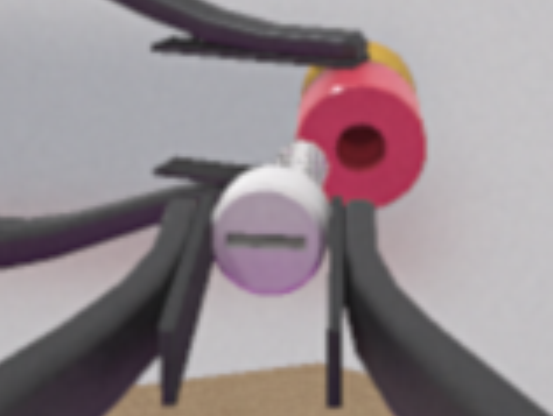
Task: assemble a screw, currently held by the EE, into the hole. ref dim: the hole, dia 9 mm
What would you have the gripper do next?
Tilt the screw's rear end 6° right, pivoting on its tip. Move the screw 9.5 mm right and 5.3 mm away from the camera. Then push it straight in.

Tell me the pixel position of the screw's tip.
[301, 166]

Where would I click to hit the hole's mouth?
[361, 148]

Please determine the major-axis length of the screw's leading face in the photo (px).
51 px

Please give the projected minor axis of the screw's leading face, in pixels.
48 px

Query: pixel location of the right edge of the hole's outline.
[387, 149]

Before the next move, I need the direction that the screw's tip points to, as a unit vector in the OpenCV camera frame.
[0.12, -0.18, 0.98]

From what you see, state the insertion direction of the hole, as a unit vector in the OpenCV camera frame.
[0.01, -0.18, 0.98]

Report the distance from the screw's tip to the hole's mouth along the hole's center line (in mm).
28.1 mm

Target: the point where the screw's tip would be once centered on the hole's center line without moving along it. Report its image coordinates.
[363, 201]

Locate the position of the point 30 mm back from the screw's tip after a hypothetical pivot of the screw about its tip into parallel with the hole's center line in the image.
[294, 236]

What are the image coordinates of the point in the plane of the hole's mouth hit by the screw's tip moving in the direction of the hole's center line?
[307, 117]
